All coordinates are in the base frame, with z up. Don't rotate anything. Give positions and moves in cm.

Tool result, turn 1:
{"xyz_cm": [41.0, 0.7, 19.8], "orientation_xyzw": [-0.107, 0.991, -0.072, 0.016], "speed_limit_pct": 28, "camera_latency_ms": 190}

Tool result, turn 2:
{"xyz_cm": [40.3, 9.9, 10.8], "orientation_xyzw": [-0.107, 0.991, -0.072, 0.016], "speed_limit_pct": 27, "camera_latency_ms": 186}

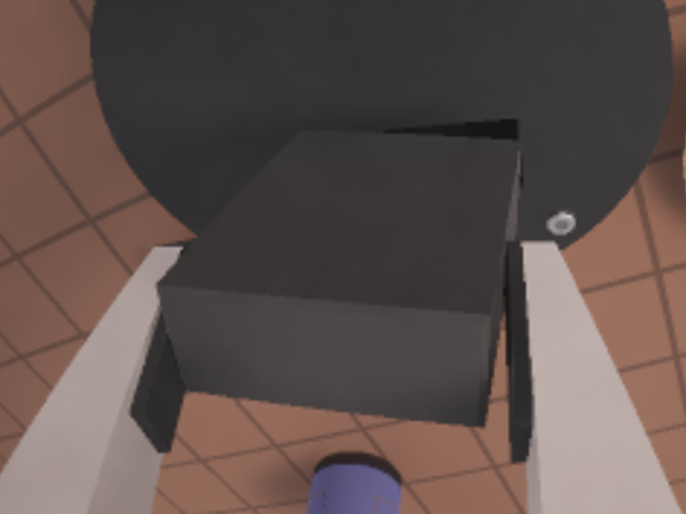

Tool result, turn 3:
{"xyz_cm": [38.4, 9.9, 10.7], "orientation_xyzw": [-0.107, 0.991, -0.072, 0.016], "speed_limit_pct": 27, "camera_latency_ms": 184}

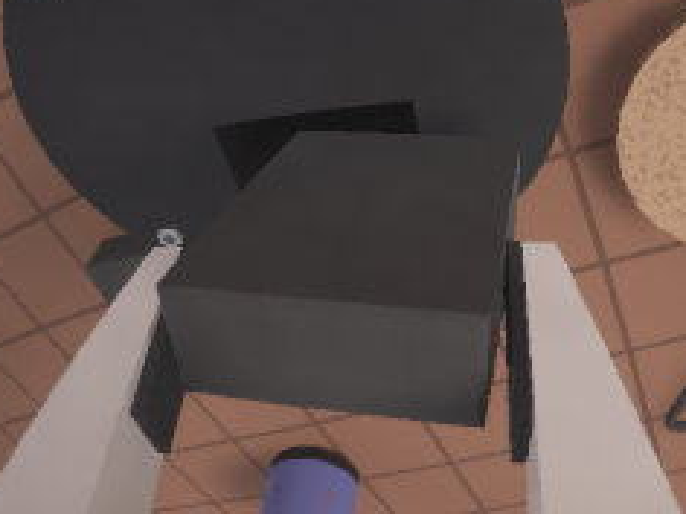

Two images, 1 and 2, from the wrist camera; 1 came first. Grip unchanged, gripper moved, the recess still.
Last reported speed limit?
27%
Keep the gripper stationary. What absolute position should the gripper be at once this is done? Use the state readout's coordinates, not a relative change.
[38.4, 9.9, 10.7]
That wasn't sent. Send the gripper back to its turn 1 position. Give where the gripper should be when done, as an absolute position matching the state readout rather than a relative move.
[41.0, 0.7, 19.8]
